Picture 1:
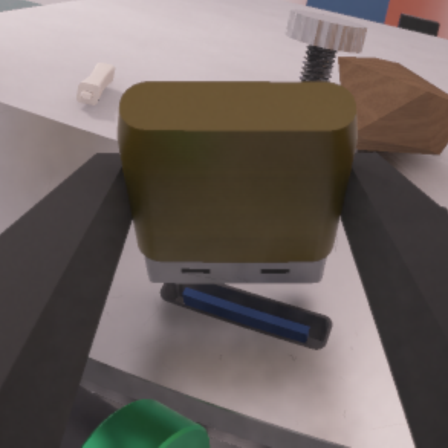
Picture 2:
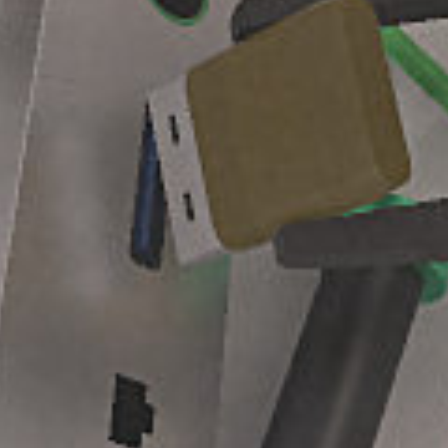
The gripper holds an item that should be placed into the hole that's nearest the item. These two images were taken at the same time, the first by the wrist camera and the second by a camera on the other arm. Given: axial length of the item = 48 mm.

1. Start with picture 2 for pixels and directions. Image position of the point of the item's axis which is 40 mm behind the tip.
x=336, y=104
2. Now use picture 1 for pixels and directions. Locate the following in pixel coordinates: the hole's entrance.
x=245, y=309
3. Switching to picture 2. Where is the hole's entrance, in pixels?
x=153, y=182
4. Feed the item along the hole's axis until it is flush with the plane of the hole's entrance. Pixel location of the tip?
x=140, y=191
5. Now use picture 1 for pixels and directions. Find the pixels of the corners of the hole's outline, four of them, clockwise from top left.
x=173, y=270, x=330, y=320, x=321, y=348, x=161, y=296
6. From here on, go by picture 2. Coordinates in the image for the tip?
x=173, y=177
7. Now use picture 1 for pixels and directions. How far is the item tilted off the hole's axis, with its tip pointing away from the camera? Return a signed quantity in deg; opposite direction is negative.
0
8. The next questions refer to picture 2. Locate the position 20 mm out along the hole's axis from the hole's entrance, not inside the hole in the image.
x=226, y=150
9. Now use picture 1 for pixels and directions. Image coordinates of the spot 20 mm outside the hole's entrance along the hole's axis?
x=245, y=261
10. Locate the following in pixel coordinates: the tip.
x=235, y=270
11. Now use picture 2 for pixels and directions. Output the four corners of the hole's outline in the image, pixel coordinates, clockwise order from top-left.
x=149, y=98, x=174, y=111, x=157, y=269, x=131, y=258
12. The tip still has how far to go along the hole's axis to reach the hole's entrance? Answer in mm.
9.3 mm
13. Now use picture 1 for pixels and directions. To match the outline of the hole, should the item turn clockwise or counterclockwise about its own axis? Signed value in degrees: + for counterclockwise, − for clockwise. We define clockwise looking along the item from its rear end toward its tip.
-20
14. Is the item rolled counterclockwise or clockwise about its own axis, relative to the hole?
counterclockwise
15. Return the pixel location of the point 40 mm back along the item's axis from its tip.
x=237, y=143
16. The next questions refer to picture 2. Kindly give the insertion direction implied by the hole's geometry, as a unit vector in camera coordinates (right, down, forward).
[-0.62, 0.30, 0.72]
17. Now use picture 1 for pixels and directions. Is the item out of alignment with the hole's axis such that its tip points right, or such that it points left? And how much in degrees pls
left, 1°
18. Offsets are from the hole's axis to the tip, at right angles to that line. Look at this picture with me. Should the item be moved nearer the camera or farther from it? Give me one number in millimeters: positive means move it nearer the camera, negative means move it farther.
+3.7 mm
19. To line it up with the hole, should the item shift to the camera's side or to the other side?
the camera's side
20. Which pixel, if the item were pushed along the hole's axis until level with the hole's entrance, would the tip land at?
x=235, y=292
